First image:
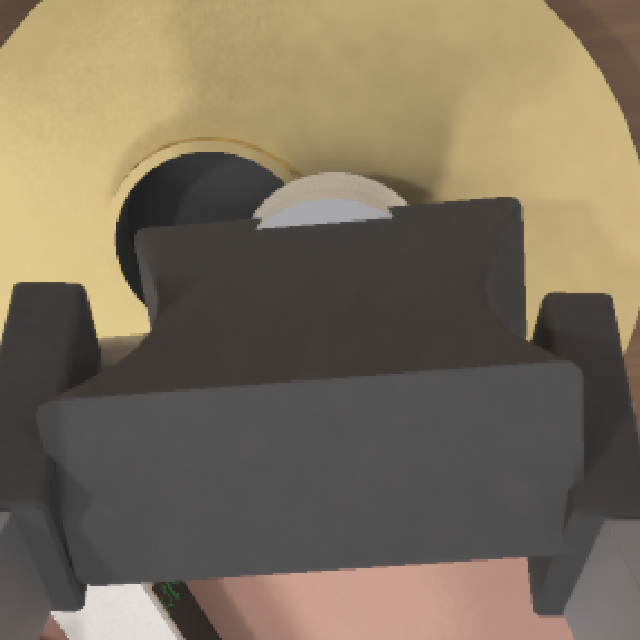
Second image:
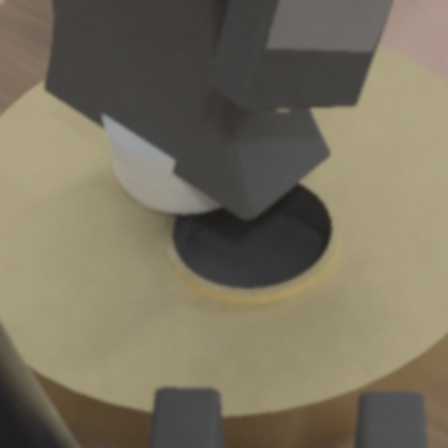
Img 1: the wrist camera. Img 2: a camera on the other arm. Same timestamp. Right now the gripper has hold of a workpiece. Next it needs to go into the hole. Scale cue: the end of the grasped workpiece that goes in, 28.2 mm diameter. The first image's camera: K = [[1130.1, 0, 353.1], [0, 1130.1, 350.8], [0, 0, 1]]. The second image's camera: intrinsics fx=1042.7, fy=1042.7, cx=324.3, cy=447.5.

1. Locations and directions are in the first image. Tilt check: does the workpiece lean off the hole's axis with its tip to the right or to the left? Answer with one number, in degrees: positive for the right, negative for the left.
1
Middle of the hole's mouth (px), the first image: (214, 247)
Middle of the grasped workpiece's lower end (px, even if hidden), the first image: (335, 261)
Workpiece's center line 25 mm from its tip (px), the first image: (329, 333)
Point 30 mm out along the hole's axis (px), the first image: (188, 333)
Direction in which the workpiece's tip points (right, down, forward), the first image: [0.02, -0.44, 0.90]
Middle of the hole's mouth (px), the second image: (252, 229)
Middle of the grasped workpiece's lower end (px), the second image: (189, 162)
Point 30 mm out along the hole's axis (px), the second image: (238, 92)
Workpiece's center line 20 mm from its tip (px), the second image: (176, 73)
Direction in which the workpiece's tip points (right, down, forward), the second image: [0.01, 0.54, 0.84]
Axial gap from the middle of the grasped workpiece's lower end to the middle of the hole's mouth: 4 mm
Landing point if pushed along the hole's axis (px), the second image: (192, 178)
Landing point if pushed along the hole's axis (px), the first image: (336, 252)
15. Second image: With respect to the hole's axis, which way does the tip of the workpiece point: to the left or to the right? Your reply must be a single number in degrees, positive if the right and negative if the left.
0
